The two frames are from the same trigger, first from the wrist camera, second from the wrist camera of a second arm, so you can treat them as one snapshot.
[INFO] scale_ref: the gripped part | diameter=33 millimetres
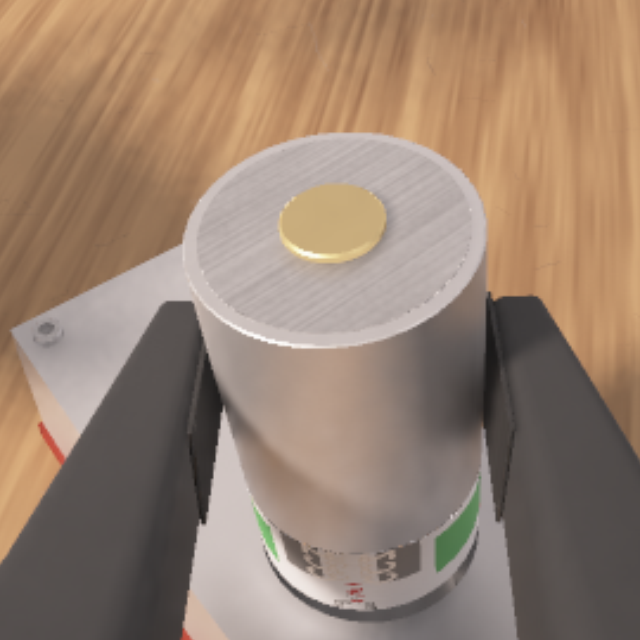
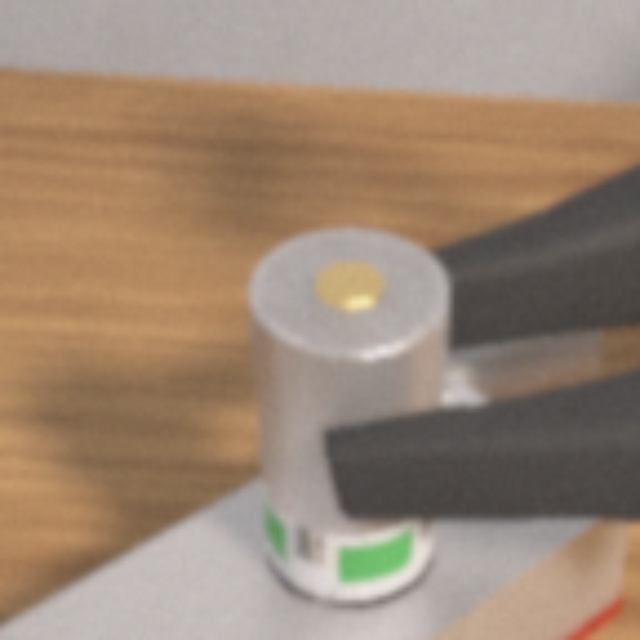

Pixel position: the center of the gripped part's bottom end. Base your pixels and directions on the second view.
x=350, y=535
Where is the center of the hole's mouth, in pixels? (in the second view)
x=350, y=547
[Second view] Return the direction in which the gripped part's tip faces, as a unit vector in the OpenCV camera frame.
[-0.03, 0.68, 0.73]
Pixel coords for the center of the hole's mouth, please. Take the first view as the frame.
x=370, y=524
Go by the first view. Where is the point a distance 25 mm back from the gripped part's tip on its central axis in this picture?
x=358, y=420
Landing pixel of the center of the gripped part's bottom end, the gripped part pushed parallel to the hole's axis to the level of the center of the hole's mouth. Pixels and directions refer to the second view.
x=350, y=548
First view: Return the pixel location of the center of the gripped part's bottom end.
x=369, y=513
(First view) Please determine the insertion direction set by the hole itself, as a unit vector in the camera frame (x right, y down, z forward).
[0.07, 0.78, 0.63]
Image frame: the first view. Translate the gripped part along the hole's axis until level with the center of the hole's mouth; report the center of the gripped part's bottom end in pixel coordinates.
x=369, y=524
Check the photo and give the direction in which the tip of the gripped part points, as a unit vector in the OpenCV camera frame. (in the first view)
[0.15, 0.77, 0.62]
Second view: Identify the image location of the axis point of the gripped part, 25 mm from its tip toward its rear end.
x=350, y=444
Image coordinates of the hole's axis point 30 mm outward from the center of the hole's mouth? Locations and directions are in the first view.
x=377, y=413
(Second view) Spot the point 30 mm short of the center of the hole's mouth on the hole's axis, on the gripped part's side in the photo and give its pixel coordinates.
x=348, y=429
